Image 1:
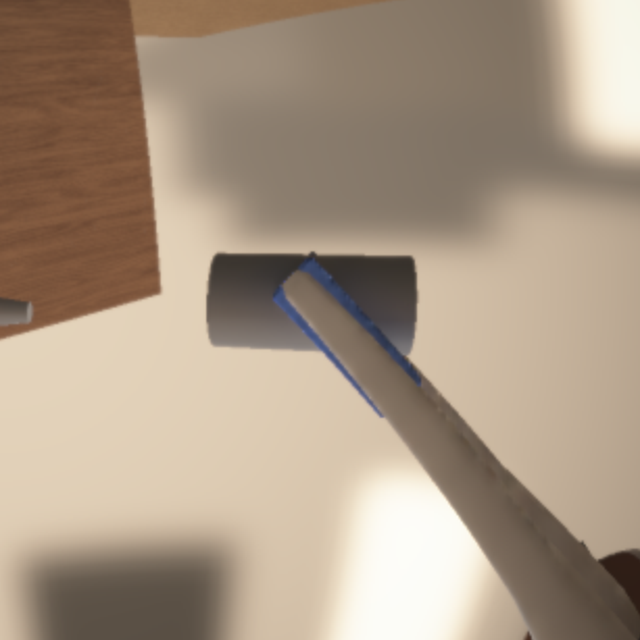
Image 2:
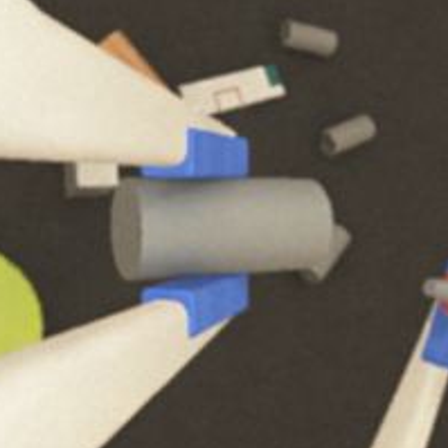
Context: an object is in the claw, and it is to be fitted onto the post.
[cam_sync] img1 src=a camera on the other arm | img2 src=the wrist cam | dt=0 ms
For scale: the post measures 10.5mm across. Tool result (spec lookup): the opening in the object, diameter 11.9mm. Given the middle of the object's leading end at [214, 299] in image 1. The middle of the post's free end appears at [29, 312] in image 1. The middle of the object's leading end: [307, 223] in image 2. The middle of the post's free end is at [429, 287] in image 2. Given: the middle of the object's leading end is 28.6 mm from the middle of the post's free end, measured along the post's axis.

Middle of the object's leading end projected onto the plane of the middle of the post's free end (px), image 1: [39, 295]
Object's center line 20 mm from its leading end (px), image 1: [339, 303]
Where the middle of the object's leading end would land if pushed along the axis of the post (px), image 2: [428, 252]
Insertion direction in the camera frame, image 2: [0.80, 0.22, 0.56]
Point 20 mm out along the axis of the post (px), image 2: [348, 271]
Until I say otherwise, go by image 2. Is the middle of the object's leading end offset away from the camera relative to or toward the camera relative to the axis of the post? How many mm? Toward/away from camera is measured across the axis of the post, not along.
Away, 2.3 mm
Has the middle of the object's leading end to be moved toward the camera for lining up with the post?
Yes
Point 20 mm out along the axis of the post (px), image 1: [159, 316]
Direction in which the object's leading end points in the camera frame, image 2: [0.83, -0.01, 0.55]
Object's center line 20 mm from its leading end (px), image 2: [196, 227]
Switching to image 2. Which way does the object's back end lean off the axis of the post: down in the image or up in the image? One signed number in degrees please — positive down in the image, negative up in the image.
+13
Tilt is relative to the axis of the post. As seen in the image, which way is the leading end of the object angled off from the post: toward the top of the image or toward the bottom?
top
